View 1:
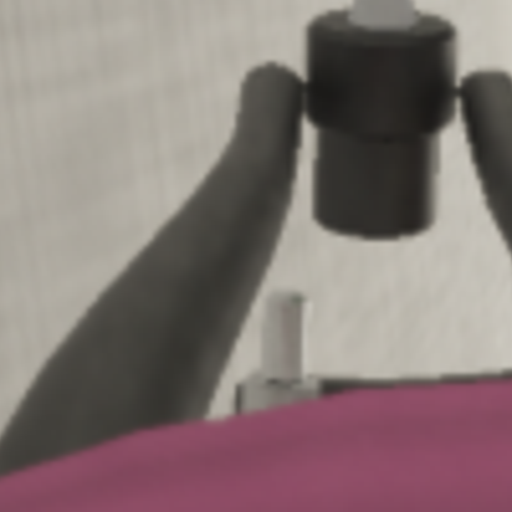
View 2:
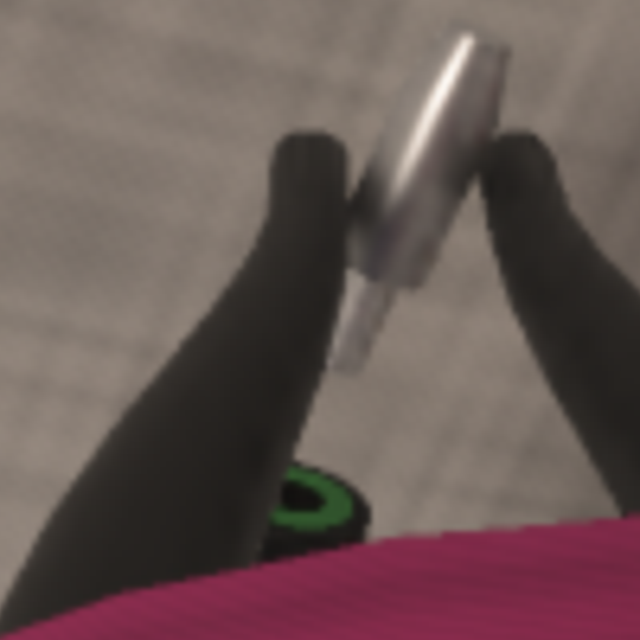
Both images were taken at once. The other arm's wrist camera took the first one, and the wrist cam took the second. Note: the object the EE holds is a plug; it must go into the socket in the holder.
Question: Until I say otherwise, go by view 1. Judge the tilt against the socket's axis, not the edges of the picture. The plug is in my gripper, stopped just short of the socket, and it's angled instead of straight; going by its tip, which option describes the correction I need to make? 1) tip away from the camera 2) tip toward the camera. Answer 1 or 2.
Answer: 2
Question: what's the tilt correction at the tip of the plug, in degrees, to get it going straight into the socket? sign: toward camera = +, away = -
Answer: +11°
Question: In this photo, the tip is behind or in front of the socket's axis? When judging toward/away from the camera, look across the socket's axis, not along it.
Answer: In front
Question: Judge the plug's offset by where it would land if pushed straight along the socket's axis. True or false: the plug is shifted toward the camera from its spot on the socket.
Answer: True
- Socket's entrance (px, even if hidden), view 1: (373, 220)
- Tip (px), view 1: (286, 292)
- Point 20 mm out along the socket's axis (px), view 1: (366, 374)
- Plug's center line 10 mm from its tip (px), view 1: (282, 373)
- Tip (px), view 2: (332, 365)
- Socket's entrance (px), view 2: (291, 496)
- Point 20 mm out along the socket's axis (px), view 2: (335, 295)
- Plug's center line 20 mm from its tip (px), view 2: (417, 176)
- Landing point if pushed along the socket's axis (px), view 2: (313, 450)
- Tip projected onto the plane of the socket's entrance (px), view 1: (289, 221)
